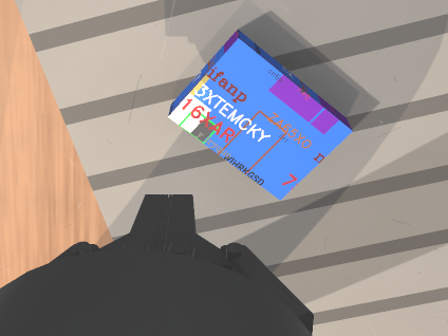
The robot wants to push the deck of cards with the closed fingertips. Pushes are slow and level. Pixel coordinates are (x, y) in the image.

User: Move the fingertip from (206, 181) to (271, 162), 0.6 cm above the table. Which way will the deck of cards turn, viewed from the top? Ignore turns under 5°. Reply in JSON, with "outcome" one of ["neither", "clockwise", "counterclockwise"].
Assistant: {"outcome": "counterclockwise"}
